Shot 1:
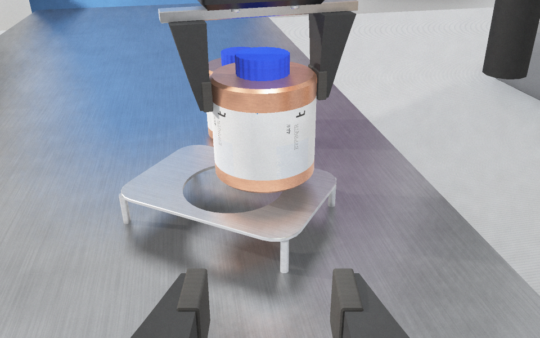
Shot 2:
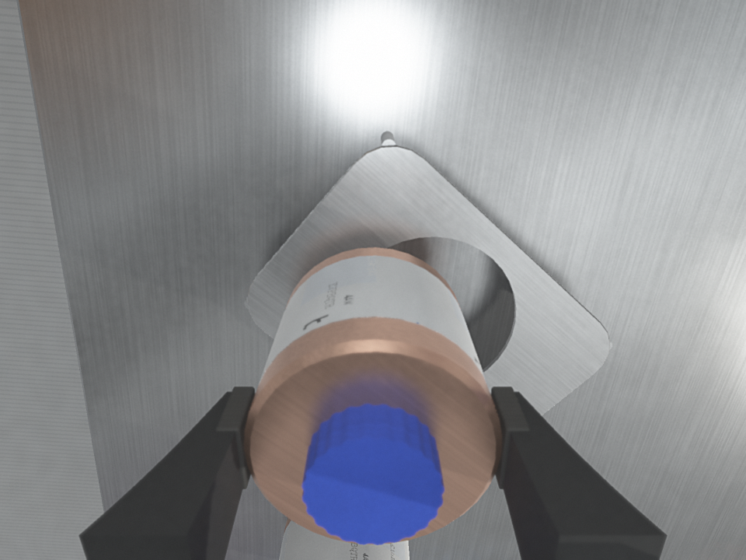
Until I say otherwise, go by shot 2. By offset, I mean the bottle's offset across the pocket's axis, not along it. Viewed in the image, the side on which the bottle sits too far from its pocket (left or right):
Left
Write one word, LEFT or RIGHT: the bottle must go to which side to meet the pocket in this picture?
RIGHT
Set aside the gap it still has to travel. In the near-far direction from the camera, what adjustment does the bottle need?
Move it farther from the camera.
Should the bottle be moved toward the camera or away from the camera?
away from the camera
